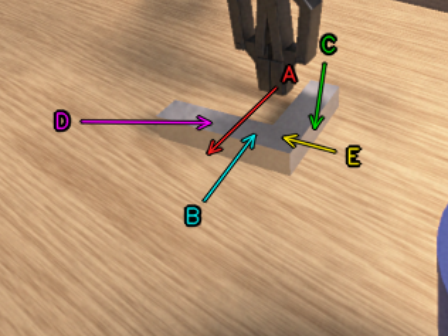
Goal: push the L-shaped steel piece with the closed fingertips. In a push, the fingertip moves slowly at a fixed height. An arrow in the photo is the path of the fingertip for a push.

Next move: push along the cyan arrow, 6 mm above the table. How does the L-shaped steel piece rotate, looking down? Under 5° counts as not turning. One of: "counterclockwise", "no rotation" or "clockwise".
no rotation
